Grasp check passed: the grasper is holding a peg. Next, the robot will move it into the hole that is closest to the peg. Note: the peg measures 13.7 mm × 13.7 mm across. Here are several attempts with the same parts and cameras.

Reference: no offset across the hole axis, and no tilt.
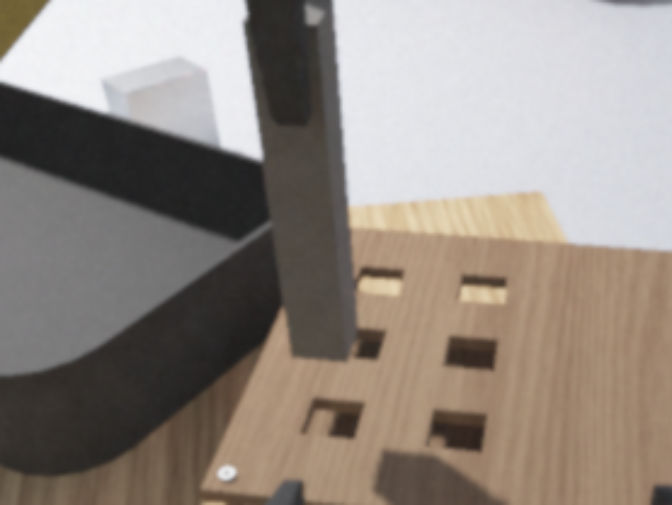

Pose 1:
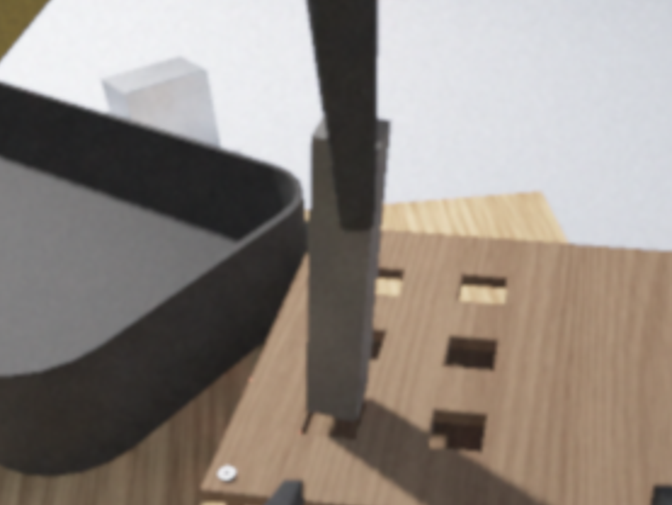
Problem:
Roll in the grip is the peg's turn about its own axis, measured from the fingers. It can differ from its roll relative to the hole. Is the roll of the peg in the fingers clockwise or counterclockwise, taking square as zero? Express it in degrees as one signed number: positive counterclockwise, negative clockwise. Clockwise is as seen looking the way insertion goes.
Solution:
-19.4

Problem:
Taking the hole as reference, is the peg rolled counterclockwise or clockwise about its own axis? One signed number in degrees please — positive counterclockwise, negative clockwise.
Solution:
-1.9

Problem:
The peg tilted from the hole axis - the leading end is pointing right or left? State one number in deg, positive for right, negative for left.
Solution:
-6.8

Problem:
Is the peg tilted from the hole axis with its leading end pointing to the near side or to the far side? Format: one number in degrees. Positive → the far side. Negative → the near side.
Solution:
2.4
